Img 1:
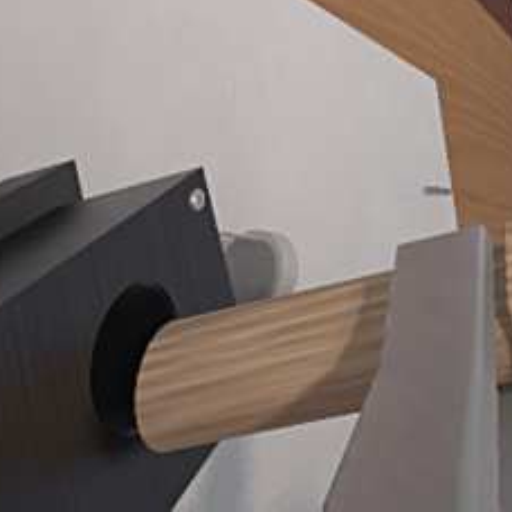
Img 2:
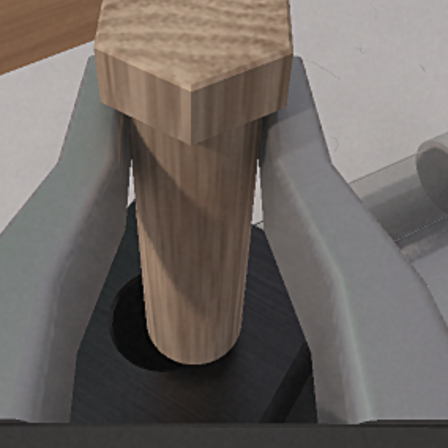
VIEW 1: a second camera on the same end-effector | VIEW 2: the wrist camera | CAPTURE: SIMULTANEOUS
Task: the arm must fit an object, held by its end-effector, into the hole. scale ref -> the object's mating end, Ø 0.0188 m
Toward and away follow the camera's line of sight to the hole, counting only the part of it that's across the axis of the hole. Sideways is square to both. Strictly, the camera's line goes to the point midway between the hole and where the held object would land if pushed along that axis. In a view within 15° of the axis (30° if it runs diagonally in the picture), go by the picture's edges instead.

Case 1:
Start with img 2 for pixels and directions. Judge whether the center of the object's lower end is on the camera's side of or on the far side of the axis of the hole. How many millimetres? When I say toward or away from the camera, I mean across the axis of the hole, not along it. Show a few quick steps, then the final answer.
Img 2: tip at (194, 318), hole at (164, 317)
Img 1: tip at (172, 383), hole at (138, 353)
Let g be the gap along the axis, d the offset away from img 2's camera, and s the offset to the right in img 2
s ≈ 6.0 mm
In img 2 it looks -0.7 mm out along the axis: 0.46 g + 0.89 d - 0.04 s = -0.7
In img 1 it looks 6.0 mm out along the axis: 0.77 g + 0.32 d + 0.55 s = 6.0
Solving: g = 4.7 mm, d = -3.0 mm
Answer: camera's side, 3.0 mm
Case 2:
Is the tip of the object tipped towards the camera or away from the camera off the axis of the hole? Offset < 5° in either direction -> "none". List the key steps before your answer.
If it were straight, the object would be seen about 27° from end-on
It's seen about 27° from end-on
Its rear end leans 27 - 27 = 0°
Answer: none
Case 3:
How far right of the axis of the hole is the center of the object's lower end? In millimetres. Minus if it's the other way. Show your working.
Tip at (194, 318), hole at (164, 317)
Gap along the axis ≈ 4.7 mm
Pushed straight in, it lands at (194, 329)
Its miss has a component of 29.3 px right
Scale that way ≈ 4.9 px/mm
Offset = 29.3 / 4.9 = 6.0 mm
Answer: 6.0
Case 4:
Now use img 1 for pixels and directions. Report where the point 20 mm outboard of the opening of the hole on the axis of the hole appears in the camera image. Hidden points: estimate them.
(233, 331)
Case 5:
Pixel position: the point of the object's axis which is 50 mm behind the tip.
(423, 327)
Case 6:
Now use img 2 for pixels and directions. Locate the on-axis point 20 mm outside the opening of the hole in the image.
(160, 266)
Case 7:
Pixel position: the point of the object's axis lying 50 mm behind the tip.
(194, 159)
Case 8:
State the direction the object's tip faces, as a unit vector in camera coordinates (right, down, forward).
[0.00, 0.68, 0.73]
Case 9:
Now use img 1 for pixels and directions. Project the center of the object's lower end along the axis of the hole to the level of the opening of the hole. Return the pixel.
(150, 387)
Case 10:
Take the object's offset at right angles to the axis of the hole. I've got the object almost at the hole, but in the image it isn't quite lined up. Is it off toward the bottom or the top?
bottom
